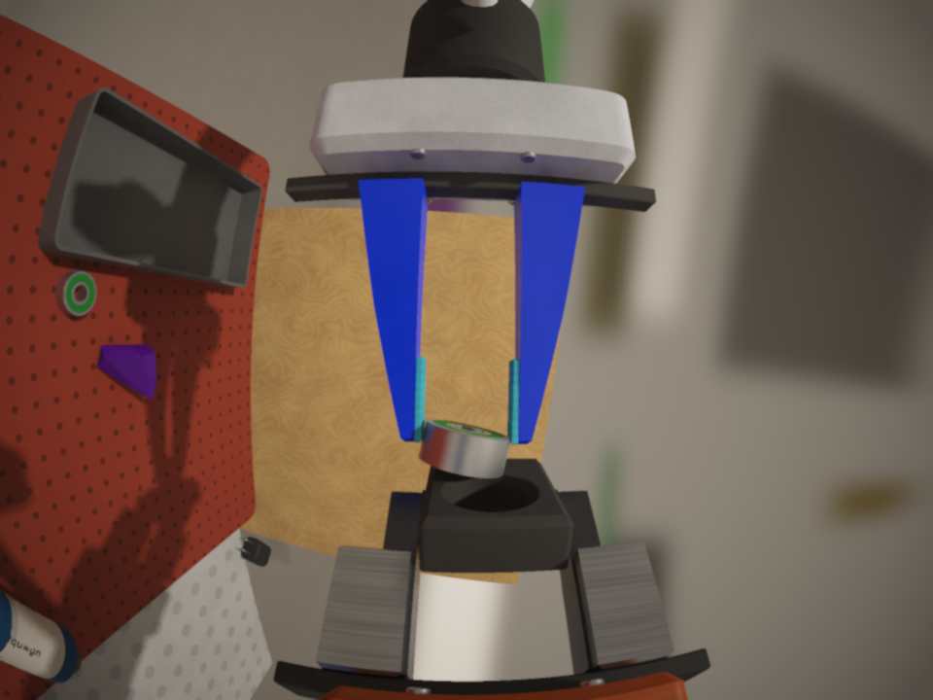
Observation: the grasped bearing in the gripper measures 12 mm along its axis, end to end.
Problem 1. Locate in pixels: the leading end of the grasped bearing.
(460, 464)

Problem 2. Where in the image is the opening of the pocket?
(490, 490)

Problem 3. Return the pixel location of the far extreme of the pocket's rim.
(489, 472)

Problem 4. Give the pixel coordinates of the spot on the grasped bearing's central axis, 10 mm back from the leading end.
(467, 434)

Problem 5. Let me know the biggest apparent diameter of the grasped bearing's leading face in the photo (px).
86 px

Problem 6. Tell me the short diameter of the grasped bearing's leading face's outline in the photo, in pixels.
17 px

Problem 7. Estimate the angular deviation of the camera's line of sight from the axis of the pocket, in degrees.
66.2°

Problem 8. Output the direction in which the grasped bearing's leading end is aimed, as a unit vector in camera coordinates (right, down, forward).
[-0.22, 0.97, -0.07]

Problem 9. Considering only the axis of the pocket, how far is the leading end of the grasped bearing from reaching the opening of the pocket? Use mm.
3.6 mm

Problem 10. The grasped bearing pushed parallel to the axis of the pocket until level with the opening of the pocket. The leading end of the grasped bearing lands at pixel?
(460, 475)

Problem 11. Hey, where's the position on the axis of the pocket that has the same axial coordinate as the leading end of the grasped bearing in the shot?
(491, 479)

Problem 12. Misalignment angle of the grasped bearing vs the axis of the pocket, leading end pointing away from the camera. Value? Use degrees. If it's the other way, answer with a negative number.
-8.8

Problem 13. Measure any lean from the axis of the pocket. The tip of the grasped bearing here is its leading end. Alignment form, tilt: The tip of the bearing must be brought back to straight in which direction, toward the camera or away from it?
The tip must be brought back 8.8° away from the camera.

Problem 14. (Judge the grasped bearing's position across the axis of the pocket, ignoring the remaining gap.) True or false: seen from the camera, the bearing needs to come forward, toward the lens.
True

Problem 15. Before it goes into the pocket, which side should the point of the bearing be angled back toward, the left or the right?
It should be angled back toward the right.
